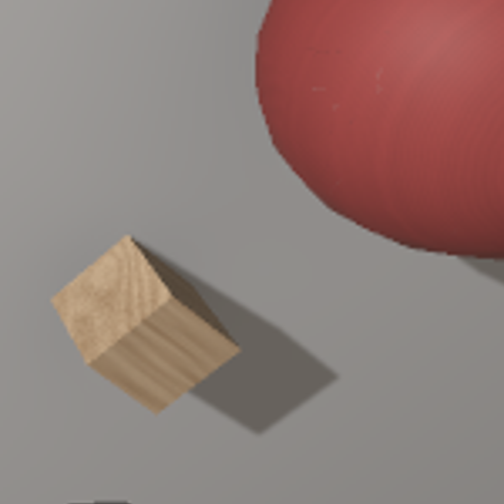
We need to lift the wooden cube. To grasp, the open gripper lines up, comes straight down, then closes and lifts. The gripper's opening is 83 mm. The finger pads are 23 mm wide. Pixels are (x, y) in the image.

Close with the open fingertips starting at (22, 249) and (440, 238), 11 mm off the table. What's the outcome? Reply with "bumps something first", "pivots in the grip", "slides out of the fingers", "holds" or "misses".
slides out of the fingers
